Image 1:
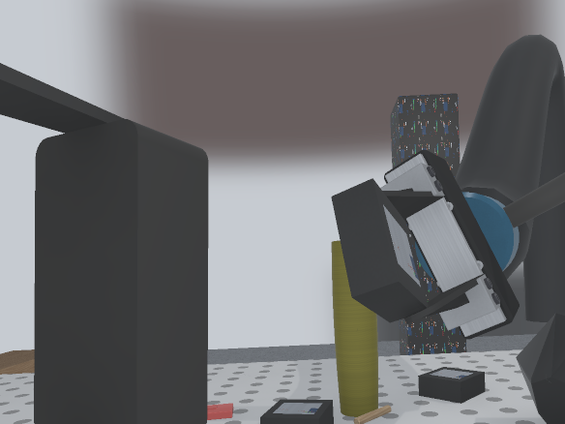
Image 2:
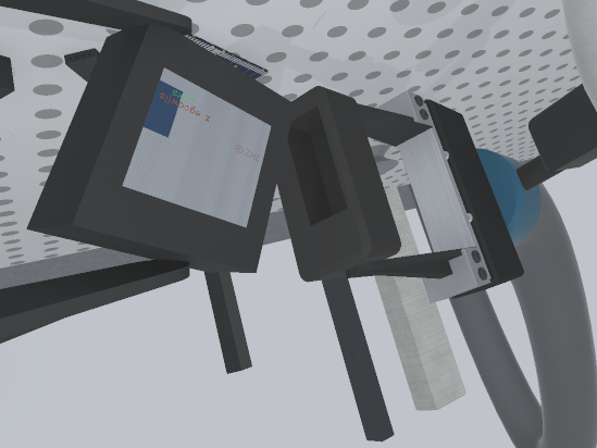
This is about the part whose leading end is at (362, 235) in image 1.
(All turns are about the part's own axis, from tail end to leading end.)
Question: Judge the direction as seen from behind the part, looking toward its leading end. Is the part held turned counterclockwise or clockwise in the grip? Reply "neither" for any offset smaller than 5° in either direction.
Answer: counterclockwise
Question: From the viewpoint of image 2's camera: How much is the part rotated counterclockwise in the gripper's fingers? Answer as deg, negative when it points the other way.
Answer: +8
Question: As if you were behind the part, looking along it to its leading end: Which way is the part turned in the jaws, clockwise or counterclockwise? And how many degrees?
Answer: 8° counterclockwise
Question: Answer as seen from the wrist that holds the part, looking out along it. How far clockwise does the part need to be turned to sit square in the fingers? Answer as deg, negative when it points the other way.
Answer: +8
